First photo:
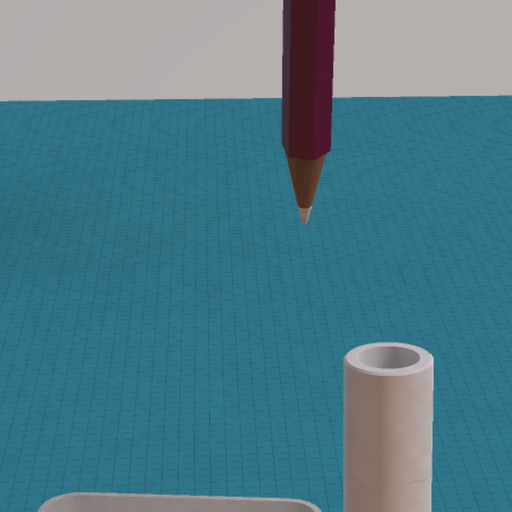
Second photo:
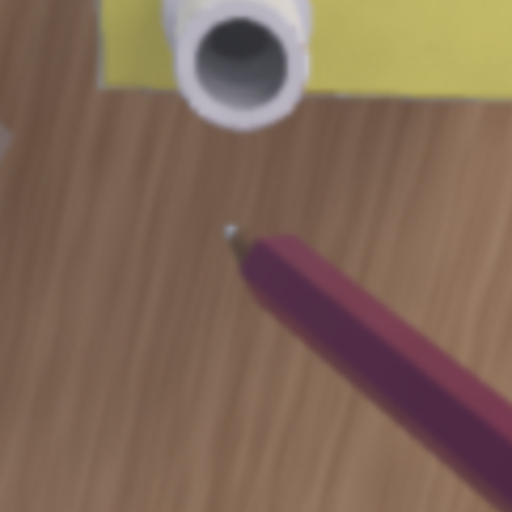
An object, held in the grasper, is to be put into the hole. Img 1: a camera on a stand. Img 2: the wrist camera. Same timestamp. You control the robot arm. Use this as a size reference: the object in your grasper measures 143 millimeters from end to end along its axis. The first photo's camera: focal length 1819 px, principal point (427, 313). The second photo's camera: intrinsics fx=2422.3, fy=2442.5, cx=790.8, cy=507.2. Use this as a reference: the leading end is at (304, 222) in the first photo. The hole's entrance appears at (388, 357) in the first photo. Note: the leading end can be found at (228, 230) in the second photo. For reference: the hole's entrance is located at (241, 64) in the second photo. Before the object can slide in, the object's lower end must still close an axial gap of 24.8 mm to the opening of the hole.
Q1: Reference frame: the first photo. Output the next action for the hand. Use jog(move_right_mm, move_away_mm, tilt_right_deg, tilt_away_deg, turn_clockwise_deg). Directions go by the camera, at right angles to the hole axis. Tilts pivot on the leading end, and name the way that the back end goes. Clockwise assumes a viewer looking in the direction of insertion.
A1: jog(14.2, 2.7, -2, 19, 0)
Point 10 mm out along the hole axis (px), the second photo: (242, 77)
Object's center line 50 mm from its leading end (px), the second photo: (405, 375)
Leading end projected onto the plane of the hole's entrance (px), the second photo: (226, 186)
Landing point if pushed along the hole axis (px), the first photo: (305, 363)
